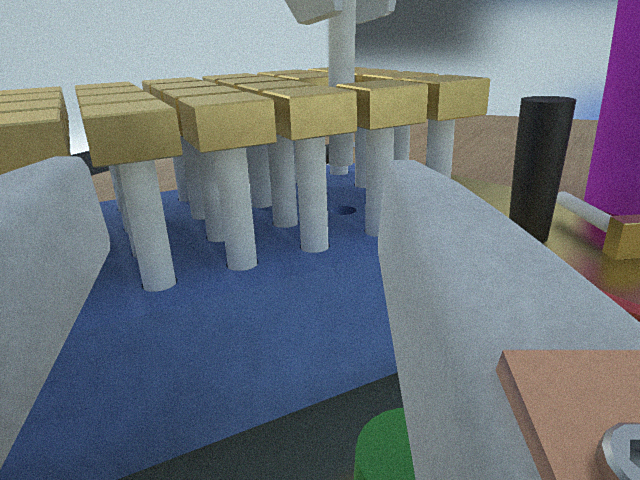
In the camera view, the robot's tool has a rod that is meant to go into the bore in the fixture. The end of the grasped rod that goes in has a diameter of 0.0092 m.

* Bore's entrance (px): (343, 210)
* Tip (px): (340, 163)
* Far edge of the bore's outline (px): (343, 206)
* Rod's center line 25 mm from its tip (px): (341, 95)
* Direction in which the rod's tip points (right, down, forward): [0.01, 0.91, 0.42]
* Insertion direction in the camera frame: [0.04, 0.92, 0.40]
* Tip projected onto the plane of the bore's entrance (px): (341, 211)
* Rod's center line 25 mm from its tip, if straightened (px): (339, 95)

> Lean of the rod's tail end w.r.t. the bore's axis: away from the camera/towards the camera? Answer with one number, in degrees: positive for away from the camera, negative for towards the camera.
-1

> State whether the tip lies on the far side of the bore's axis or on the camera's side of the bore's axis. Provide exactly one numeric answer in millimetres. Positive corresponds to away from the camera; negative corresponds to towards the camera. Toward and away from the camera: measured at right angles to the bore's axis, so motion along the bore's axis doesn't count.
-1.5

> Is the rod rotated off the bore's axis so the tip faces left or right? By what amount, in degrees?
Left, 1°
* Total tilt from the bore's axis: 2°
